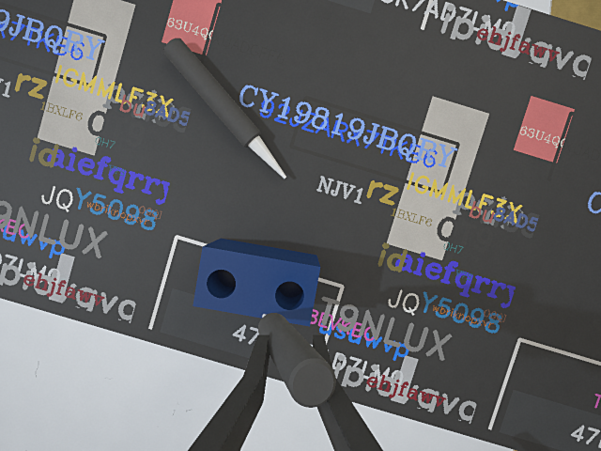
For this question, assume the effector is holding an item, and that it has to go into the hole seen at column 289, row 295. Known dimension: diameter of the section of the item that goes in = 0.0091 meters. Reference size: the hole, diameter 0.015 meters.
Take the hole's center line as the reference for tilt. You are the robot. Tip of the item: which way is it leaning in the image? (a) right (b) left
b

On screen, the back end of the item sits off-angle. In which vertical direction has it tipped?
Up

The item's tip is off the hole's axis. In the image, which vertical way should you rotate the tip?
Up

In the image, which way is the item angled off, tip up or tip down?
Tip down

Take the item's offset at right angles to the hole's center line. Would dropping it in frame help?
No

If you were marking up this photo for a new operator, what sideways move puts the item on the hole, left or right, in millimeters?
Right, 13 mm

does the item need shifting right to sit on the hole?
yes

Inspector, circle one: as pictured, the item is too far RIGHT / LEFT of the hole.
Left
